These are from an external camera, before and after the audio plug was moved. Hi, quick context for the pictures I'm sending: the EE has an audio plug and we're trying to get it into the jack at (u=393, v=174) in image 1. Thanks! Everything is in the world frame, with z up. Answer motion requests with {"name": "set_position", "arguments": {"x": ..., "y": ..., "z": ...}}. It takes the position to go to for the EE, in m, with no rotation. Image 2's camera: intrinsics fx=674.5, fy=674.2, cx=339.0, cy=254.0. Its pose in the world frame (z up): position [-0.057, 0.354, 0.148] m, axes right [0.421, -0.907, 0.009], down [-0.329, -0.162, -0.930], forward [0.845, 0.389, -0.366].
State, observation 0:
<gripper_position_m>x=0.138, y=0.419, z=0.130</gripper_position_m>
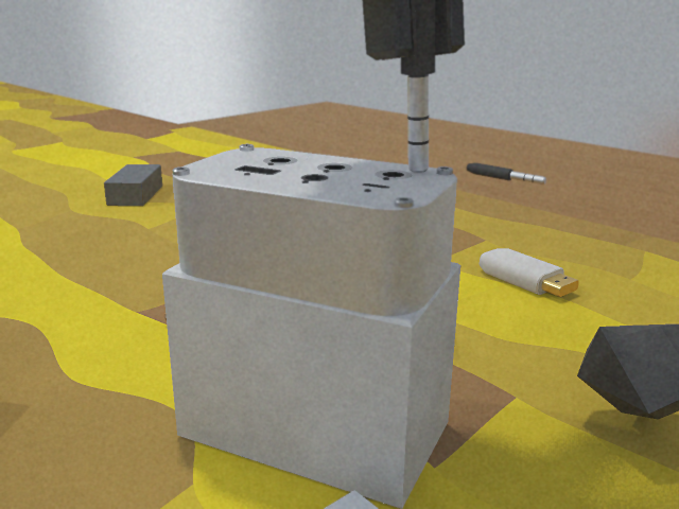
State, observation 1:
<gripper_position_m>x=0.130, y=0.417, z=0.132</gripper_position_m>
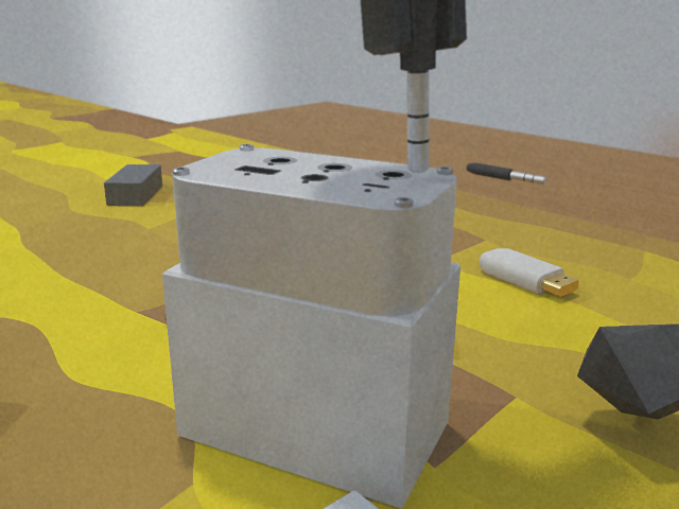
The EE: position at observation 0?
x=0.138, y=0.419, z=0.130
